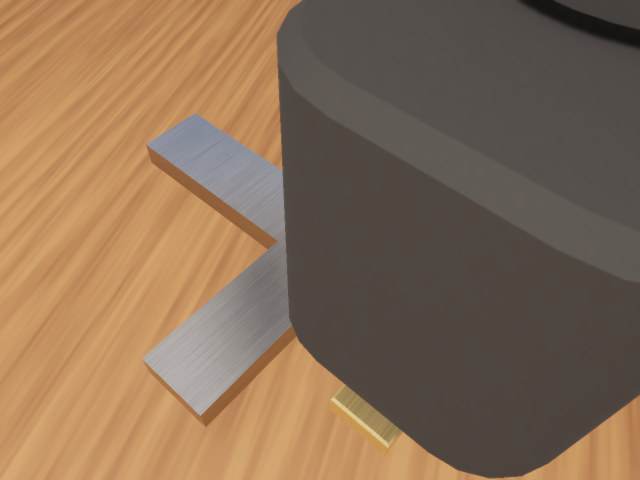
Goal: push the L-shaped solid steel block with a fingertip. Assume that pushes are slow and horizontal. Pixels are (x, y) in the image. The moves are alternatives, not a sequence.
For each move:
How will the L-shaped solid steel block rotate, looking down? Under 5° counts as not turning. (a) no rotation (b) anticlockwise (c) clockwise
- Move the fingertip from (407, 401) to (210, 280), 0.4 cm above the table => c
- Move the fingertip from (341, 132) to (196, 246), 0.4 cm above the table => b
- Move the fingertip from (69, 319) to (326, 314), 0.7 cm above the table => b
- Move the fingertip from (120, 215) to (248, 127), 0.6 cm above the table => c
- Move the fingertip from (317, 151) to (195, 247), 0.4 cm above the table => b
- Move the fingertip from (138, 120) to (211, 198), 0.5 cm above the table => a
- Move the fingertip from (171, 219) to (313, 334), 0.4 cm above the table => b
